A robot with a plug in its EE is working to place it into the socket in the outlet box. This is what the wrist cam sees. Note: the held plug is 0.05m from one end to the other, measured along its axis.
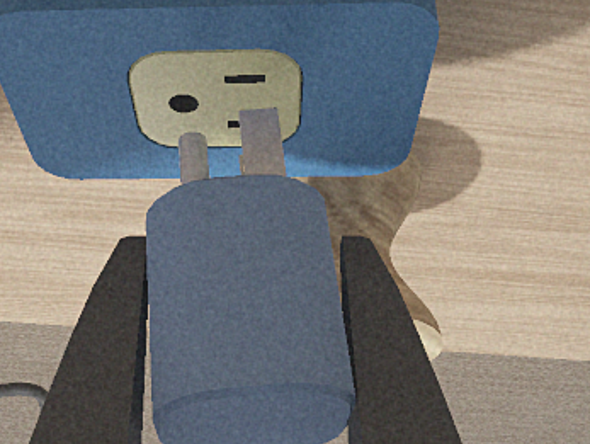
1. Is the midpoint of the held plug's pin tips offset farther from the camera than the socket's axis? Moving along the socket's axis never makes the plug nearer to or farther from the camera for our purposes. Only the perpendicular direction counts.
No

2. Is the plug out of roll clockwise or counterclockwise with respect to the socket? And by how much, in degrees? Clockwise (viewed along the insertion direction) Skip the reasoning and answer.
Clockwise, 1°

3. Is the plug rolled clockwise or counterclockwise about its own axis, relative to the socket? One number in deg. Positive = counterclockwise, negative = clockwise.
-1

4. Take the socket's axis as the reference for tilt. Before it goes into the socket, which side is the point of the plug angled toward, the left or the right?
It's angled toward the left.

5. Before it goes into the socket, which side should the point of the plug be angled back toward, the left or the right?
It should be angled back toward the right.

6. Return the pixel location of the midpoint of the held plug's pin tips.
[226, 135]

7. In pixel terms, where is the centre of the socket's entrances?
[216, 103]

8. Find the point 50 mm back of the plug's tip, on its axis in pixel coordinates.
[254, 426]

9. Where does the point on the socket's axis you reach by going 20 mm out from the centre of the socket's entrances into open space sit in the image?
[214, 199]

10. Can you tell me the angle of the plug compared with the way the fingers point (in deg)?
5°

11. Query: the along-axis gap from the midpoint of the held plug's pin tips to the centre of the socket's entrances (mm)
8.7 mm

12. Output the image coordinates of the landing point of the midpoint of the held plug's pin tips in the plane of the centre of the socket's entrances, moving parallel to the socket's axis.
[227, 94]
